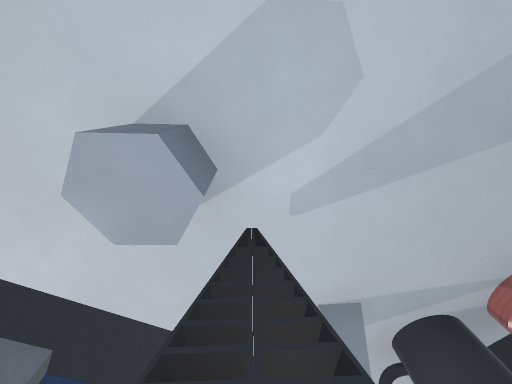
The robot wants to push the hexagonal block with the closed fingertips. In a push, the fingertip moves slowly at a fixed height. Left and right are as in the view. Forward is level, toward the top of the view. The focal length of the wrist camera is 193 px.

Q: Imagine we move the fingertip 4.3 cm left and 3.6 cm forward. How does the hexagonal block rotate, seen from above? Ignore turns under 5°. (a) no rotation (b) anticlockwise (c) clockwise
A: a
